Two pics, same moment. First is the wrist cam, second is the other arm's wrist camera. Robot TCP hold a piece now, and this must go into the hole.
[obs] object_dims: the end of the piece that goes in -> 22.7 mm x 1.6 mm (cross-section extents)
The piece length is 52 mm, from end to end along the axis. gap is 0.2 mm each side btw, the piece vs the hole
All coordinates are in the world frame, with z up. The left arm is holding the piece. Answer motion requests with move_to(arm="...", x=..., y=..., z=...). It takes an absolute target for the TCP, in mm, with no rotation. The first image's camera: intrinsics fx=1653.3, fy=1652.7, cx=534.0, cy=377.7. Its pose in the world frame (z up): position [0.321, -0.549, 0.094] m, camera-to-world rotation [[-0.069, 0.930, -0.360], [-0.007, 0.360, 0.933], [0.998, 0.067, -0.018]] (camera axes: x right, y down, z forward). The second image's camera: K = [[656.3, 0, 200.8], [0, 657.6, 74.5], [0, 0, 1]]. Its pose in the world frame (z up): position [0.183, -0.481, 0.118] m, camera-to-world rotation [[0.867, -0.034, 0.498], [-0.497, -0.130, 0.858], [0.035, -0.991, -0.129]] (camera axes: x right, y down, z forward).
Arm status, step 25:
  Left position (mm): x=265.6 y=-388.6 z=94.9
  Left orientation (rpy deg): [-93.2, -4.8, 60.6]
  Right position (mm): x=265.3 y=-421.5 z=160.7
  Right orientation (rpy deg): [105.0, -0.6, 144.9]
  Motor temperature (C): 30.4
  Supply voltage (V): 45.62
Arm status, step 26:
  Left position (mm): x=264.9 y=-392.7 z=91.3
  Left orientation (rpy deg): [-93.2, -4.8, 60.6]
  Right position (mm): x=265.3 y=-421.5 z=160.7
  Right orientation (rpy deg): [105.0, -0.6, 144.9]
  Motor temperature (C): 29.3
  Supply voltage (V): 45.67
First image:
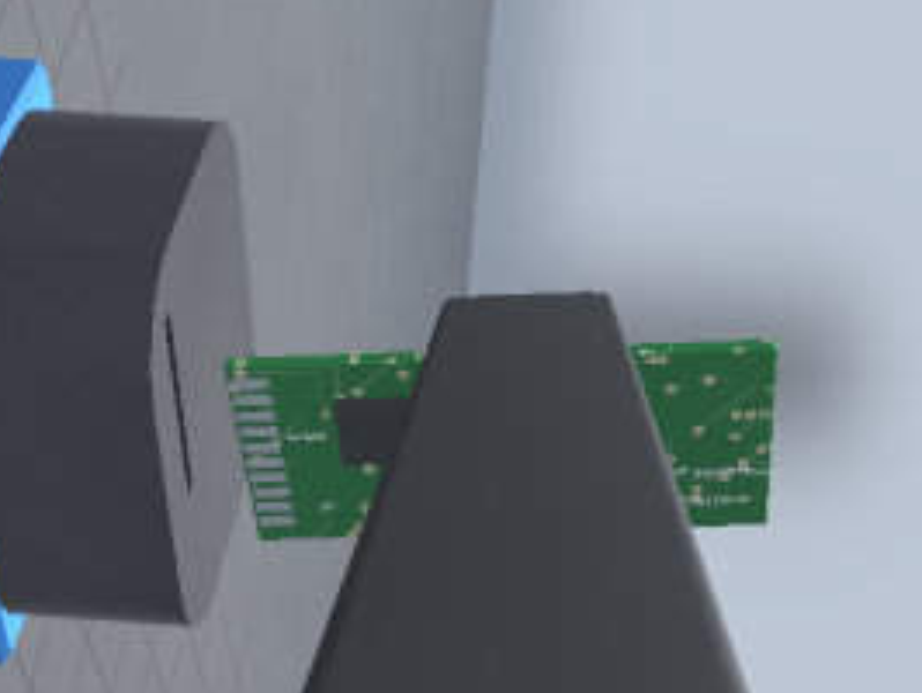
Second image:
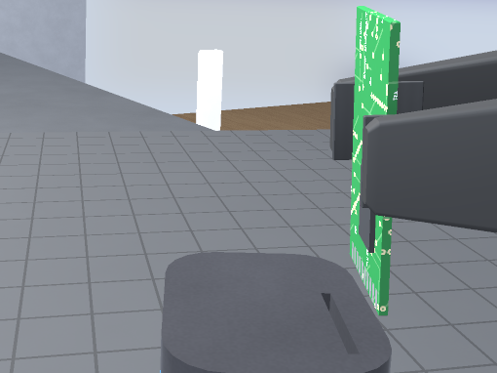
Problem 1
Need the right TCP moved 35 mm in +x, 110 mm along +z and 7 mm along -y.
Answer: move_to(arm="right", x=300.3, y=-428.5, z=270.7)
